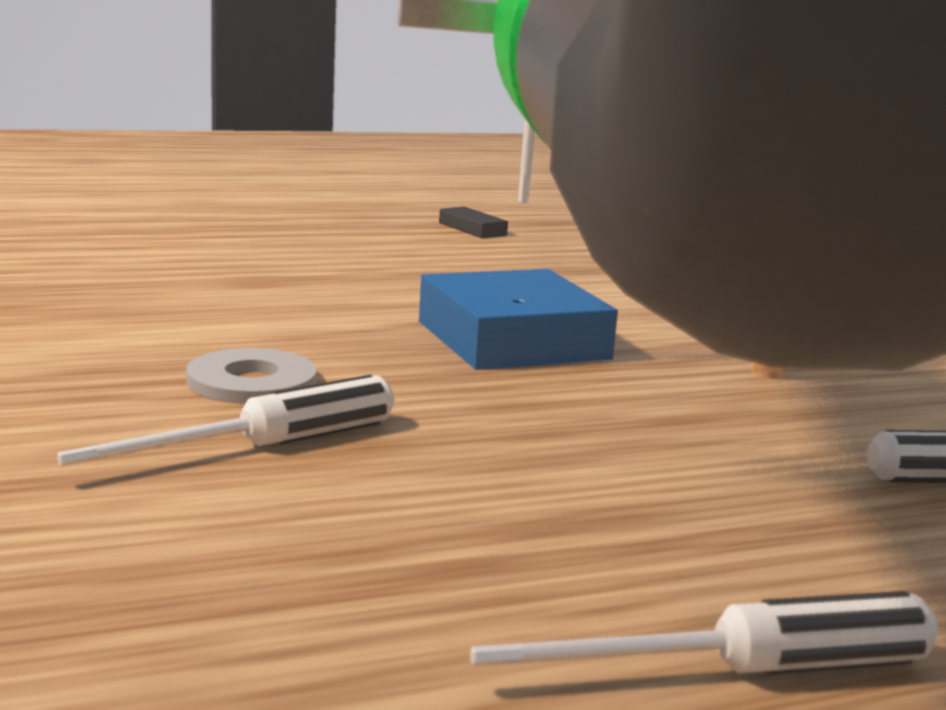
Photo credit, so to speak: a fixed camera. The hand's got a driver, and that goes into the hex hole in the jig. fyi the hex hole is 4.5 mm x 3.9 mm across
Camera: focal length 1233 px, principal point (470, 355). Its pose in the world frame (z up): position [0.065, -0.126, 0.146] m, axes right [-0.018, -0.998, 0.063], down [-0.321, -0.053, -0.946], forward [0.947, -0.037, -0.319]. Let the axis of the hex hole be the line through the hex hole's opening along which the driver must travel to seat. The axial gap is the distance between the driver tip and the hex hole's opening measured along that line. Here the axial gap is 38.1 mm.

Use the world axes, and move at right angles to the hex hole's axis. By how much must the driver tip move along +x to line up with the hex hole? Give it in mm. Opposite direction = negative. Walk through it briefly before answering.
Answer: Move right ≈ 1.1 mm, along [-0.08, -1.00, 0.00]
Move farther from the camera ≈ 4.7 mm, along [1.00, -0.08, 0.00]
x: 1.1 × -0.08 + 4.7 × 1.0 = 4.6 mm
Final answer: +4.6
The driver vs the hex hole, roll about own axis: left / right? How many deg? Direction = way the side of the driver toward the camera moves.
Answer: Hard to tell from this view: probably between 34° left and 8° right. A closer look or another angle would help.
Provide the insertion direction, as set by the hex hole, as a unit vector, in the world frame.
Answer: [0.00, 0.00, -1.00]
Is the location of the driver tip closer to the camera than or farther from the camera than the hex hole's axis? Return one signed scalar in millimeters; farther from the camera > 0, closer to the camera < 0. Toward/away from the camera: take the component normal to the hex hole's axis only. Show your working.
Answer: Lower end at (523, 202), hex hole at (518, 301)
Gap along the axis ≈ 38.1 mm
Pushed straight in, it lands at (515, 304)
Its miss has a component of 3.5 px closer to the camera
Scale that way ≈ 0.75 px/mm
Offset = 3.5 / 0.75 = 4.7 mm
Final answer: -4.7
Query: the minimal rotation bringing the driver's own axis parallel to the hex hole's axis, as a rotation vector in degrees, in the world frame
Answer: [-1, -1, 0]
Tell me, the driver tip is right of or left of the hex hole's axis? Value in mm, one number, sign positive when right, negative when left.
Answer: -1.1
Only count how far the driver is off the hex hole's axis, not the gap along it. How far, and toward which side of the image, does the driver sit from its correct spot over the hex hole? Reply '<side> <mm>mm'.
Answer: left 1.1mm
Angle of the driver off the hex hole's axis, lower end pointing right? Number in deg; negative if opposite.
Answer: -1
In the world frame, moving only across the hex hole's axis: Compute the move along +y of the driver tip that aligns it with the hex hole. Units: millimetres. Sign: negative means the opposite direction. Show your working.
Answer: Move right ≈ 1.1 mm, along [-0.08, -1.00, 0.00]
Move farther from the camera ≈ 4.7 mm, along [1.00, -0.08, 0.00]
y: 1.1 × -1.0 + 4.7 × -0.08 = -1.5 mm
Final answer: -1.5
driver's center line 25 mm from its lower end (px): (529, 132)
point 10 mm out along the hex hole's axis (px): (520, 275)
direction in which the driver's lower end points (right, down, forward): [-0.07, 0.95, 0.30]
